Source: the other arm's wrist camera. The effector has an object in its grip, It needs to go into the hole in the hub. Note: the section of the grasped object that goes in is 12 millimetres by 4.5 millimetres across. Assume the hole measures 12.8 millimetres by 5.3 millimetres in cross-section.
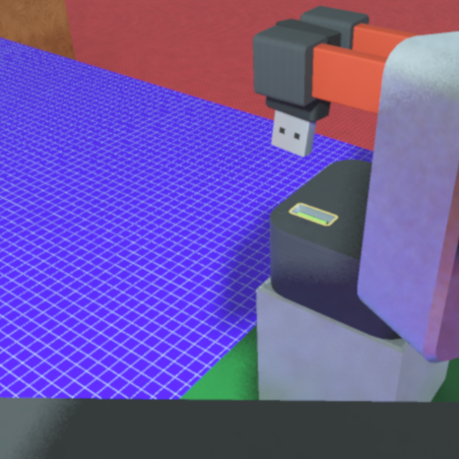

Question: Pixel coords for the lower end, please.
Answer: (291, 149)
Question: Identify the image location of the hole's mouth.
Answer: (313, 214)
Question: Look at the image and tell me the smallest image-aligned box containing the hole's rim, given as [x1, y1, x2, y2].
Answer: [290, 204, 336, 225]
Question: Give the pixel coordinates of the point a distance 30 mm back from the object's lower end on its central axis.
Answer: (305, 48)
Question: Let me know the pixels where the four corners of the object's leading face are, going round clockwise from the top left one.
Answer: (270, 144), (279, 141), (311, 153), (303, 157)
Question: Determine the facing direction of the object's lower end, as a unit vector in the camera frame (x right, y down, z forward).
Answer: [-0.10, 0.84, 0.53]
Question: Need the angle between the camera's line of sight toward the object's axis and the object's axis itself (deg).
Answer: 67 deg
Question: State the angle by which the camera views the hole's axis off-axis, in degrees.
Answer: 57 deg
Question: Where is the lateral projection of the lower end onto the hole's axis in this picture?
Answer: (314, 171)
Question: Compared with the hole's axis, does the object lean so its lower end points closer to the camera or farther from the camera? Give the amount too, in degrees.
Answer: closer, 4 deg
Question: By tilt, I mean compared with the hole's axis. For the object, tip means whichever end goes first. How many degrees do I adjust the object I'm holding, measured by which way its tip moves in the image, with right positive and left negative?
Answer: 7°
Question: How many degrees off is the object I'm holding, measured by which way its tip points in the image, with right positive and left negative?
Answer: -7°
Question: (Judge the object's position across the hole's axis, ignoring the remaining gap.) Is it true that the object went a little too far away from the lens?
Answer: Yes
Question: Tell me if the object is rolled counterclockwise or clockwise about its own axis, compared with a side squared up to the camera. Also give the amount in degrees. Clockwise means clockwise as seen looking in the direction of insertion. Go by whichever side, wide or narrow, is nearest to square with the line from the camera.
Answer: clockwise, 31 deg
